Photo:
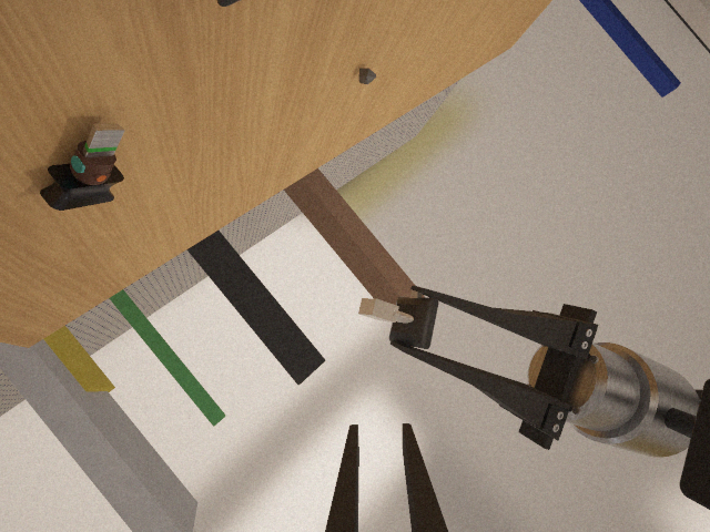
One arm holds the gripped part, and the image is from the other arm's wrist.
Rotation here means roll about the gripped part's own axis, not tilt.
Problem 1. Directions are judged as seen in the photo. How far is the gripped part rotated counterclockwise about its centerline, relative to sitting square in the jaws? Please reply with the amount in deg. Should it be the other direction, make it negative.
+11.0
